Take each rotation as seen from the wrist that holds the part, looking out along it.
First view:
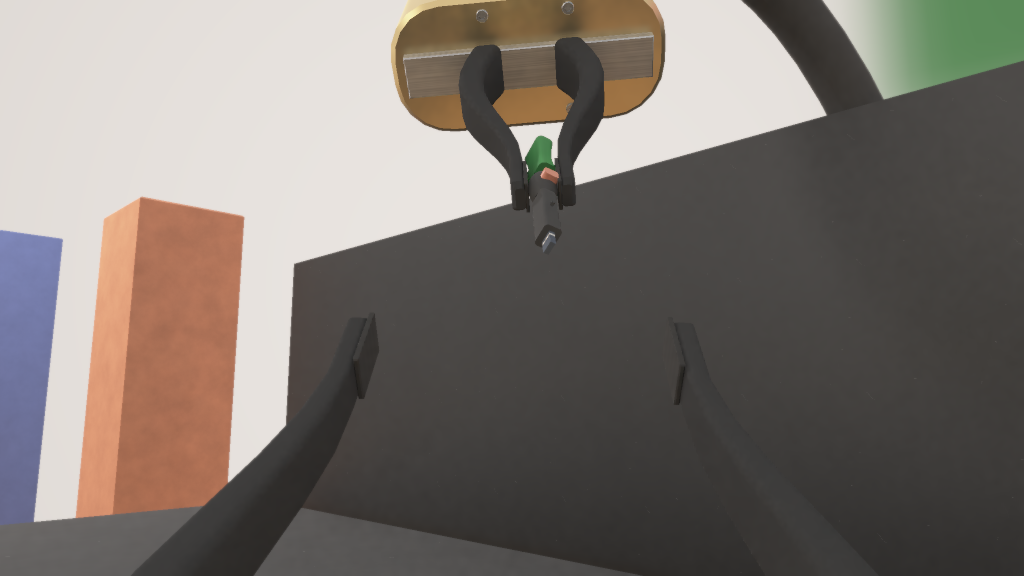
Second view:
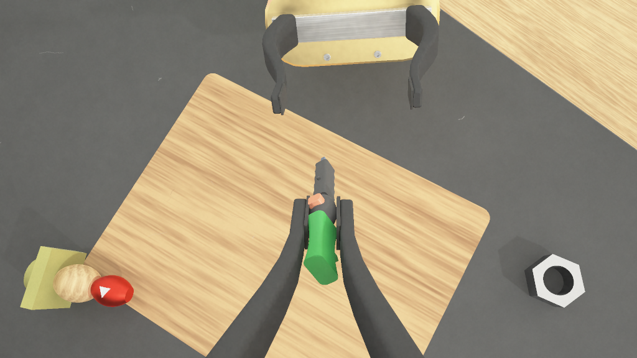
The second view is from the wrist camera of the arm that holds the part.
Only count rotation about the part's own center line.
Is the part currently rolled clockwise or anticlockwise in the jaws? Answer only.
Anticlockwise
